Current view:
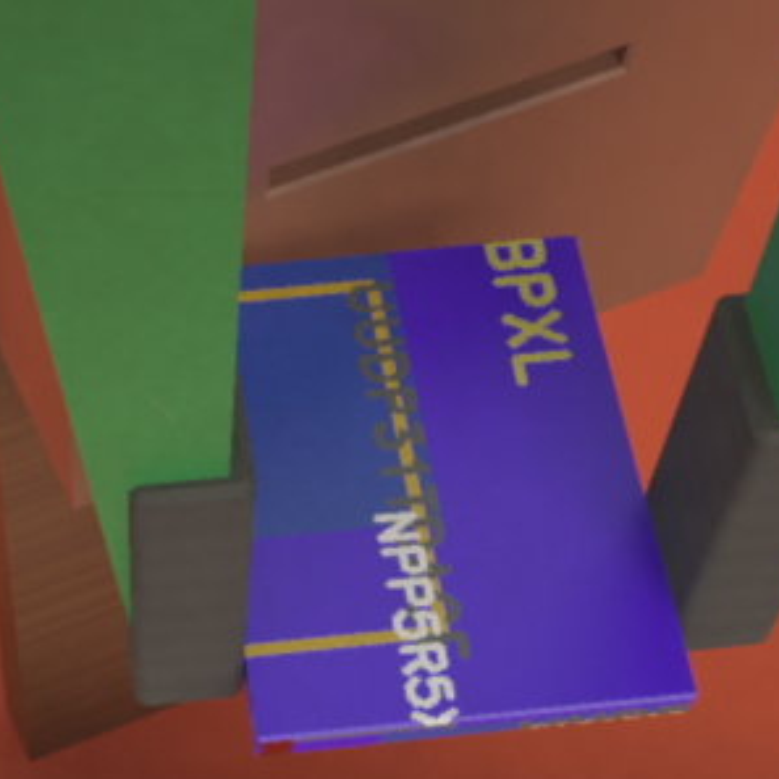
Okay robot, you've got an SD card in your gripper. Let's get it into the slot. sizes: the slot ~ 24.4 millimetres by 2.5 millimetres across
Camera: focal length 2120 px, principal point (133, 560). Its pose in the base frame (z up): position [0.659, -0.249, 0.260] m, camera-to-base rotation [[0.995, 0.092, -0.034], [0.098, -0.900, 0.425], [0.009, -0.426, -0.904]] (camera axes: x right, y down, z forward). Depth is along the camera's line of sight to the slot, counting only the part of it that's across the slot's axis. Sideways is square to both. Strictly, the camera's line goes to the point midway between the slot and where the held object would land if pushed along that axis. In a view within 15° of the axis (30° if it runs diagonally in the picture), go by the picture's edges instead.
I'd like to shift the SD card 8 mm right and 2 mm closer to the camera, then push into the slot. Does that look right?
No. Tilt the SD card's back end 13° right and 12° farther from the camera, pivoting on its leading end. Then make that move, and guide it straight in.
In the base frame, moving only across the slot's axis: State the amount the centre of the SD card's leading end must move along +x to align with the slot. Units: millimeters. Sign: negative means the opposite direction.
6
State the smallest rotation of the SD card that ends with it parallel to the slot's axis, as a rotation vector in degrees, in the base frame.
[4, 2, 17]
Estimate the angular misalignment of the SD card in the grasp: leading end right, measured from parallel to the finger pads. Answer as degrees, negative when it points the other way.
0
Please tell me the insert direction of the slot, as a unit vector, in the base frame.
[-0.48, 0.88, 0.00]
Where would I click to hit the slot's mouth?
(453, 119)
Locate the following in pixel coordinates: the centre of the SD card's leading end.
(380, 261)
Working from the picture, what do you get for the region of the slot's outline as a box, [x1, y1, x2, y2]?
[270, 45, 632, 194]
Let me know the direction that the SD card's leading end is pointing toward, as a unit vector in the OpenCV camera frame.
[-0.11, -0.86, 0.50]
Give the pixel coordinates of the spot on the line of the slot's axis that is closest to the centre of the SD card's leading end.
(489, 180)
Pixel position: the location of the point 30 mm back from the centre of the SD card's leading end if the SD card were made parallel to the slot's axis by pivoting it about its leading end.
(611, 677)
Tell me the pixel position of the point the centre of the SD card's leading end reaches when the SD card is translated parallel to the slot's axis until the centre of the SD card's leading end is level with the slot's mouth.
(346, 200)
